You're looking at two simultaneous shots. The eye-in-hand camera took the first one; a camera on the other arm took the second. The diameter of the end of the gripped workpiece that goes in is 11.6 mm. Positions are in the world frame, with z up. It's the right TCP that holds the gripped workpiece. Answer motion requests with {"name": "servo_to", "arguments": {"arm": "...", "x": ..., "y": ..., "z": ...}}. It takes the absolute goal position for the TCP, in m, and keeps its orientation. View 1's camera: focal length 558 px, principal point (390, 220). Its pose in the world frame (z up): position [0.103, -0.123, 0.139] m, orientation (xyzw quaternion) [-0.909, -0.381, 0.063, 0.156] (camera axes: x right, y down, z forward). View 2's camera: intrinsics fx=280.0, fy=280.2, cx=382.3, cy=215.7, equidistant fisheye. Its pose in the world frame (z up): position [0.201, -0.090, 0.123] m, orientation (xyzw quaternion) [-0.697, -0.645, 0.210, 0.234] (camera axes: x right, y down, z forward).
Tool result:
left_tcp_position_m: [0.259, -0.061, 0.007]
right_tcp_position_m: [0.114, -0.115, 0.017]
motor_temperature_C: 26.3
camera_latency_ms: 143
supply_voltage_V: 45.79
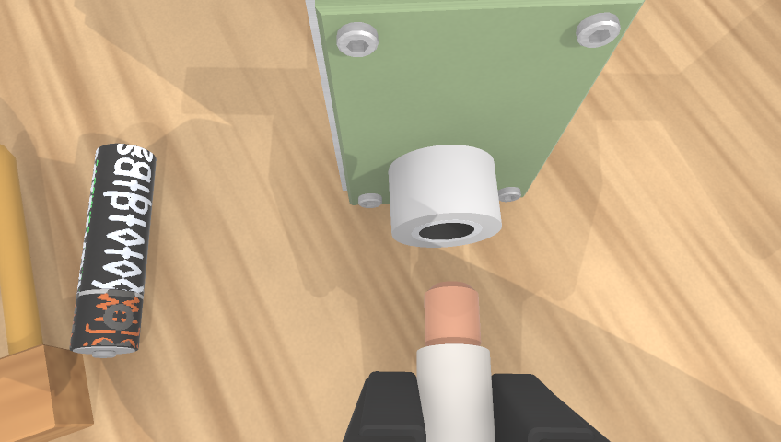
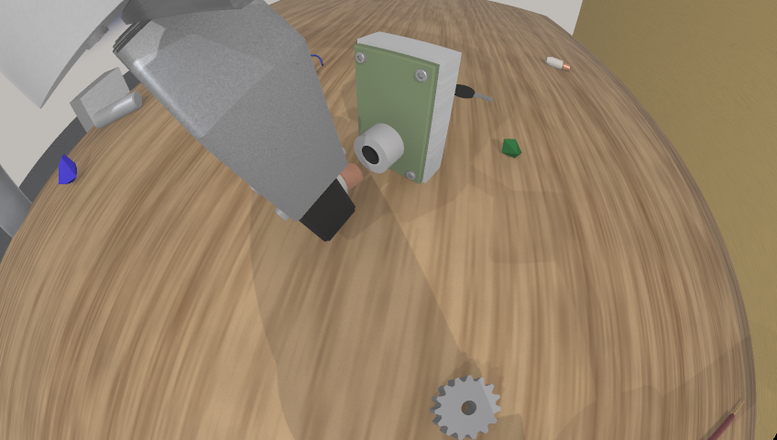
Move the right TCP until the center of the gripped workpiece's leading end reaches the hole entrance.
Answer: {"name": "servo_to", "arguments": {"arm": "right", "x": 0.105, "y": -0.107, "z": 0.020}}
